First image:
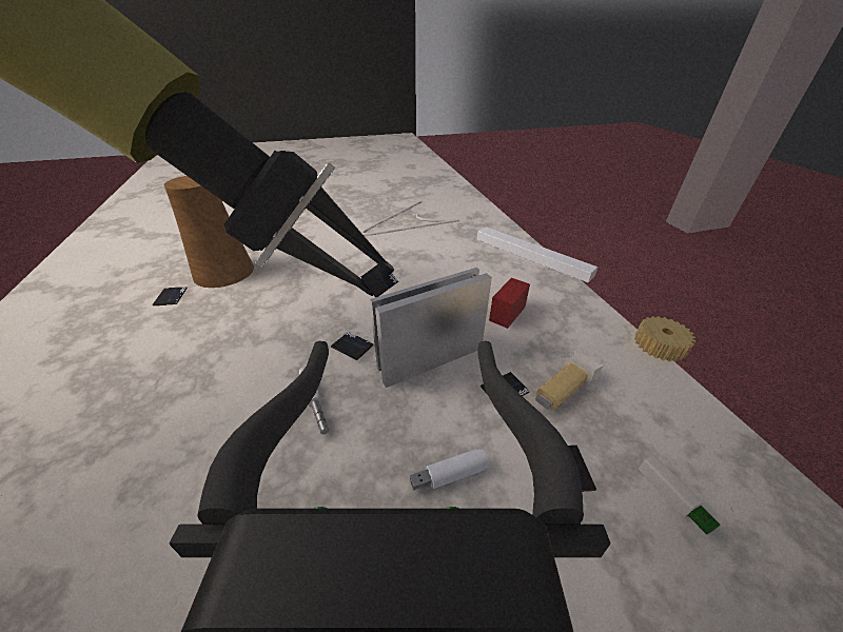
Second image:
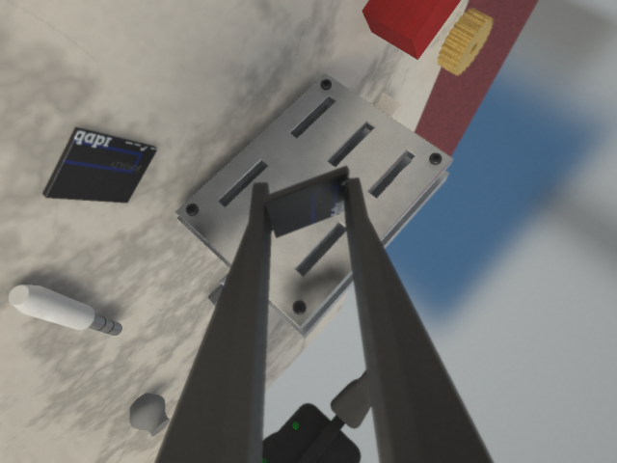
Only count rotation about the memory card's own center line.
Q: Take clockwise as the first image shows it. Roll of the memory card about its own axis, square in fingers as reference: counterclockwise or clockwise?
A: clockwise

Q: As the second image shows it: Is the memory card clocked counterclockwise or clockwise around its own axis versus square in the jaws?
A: counterclockwise

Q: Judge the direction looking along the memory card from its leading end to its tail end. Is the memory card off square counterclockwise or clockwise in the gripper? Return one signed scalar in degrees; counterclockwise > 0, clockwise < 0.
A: -19

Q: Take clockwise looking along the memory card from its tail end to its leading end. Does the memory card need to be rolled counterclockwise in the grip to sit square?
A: no
